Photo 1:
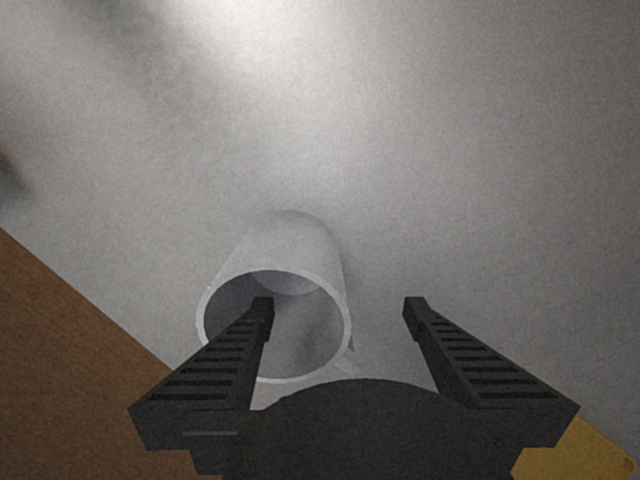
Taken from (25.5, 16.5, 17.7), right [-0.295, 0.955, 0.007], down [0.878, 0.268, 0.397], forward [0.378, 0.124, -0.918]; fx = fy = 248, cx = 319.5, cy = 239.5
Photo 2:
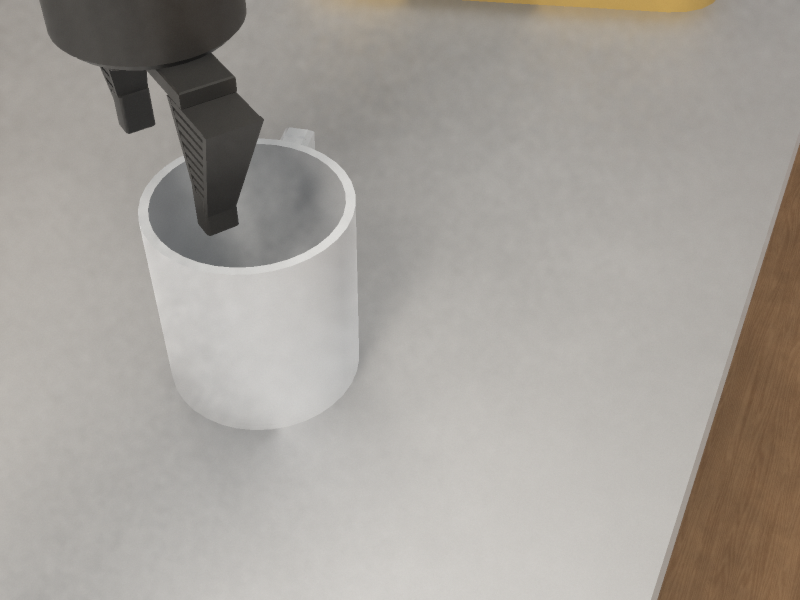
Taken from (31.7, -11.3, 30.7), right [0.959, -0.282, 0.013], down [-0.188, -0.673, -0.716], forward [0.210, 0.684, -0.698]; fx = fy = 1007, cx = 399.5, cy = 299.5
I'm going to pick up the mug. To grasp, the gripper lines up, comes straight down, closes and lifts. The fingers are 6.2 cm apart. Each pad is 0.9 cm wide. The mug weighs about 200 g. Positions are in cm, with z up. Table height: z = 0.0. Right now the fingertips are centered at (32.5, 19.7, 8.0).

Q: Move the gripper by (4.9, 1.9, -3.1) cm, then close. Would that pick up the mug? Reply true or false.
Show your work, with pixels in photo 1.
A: Open fingertips: (293, 339) and (383, 339)
Their height above the table: 4.9 cm
Way in: a finger hits the mug at (271, 377).
Answer: false
